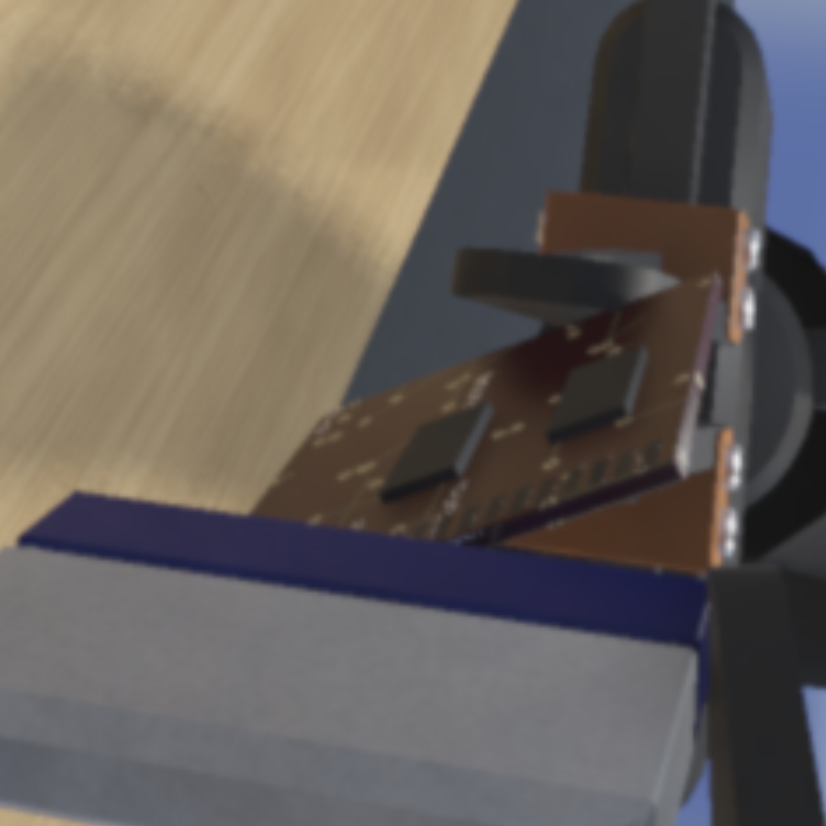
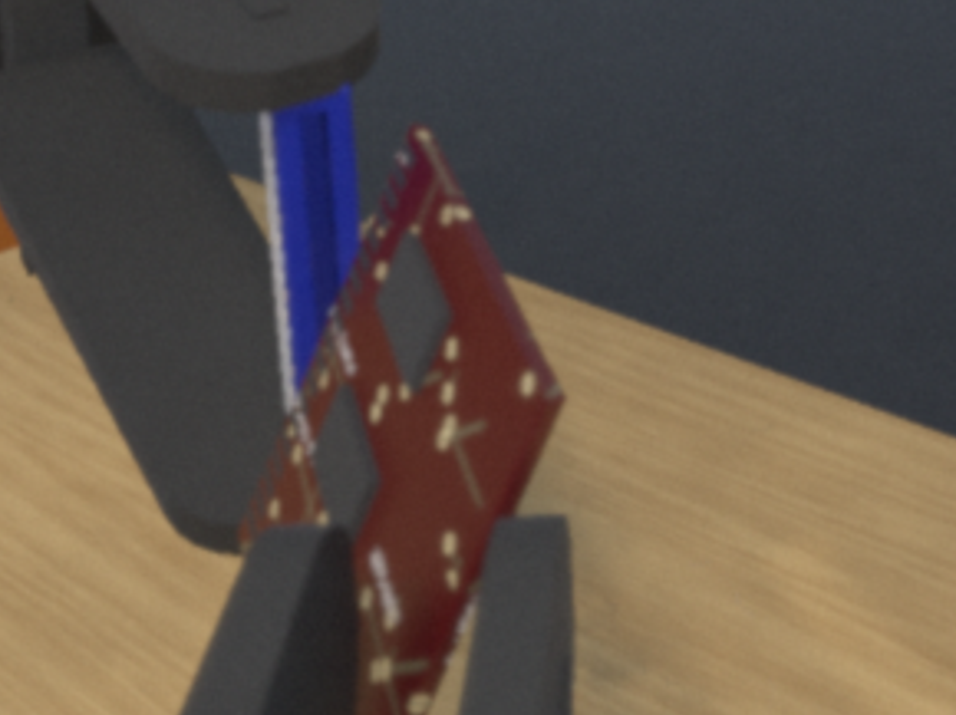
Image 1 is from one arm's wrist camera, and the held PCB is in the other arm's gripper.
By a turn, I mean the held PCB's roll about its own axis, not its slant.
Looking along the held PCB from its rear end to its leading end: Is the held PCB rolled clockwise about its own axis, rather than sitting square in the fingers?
Yes

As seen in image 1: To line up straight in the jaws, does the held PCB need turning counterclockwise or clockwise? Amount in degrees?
Clockwise, 27 degrees

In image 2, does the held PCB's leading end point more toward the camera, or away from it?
Away

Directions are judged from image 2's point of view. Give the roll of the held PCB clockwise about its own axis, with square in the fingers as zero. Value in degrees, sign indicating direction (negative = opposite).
27
